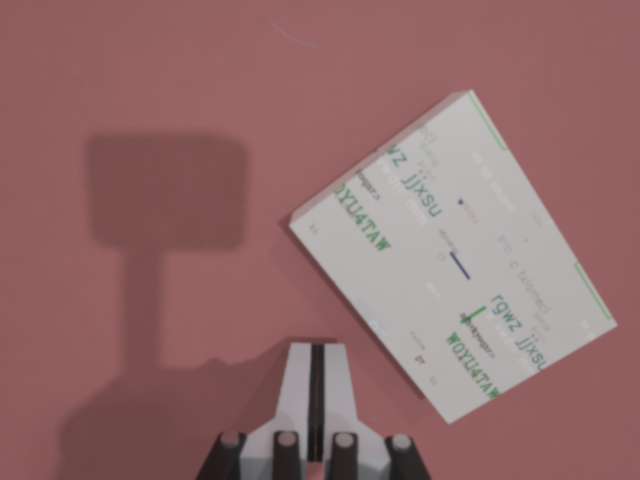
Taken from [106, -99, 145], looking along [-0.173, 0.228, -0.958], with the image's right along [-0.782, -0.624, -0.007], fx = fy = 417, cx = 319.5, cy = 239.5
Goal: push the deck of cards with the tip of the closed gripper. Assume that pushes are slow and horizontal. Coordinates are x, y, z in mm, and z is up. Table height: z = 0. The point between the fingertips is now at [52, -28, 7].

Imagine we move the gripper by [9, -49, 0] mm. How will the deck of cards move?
It slides, and turns clockwise by about 25° (seen from above).
